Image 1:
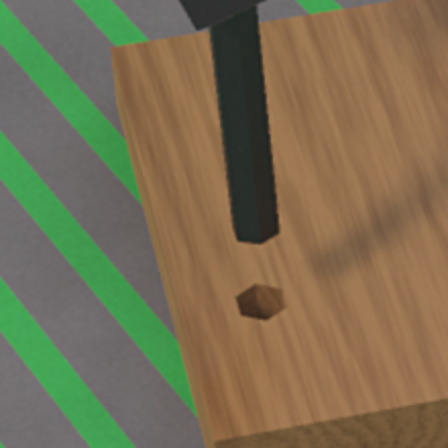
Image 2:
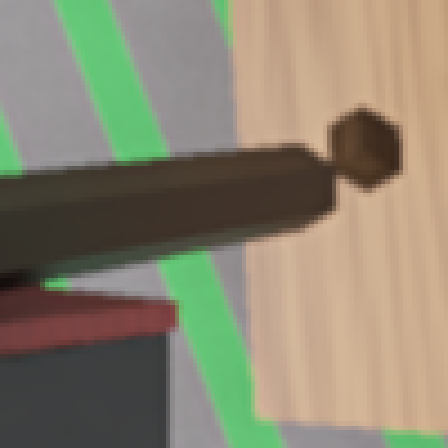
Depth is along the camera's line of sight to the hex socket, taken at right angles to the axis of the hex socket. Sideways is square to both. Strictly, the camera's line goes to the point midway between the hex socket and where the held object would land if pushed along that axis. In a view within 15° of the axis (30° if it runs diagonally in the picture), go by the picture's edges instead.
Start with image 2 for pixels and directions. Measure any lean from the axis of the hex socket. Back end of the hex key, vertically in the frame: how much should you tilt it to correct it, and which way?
8°, down
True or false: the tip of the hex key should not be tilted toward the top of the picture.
False
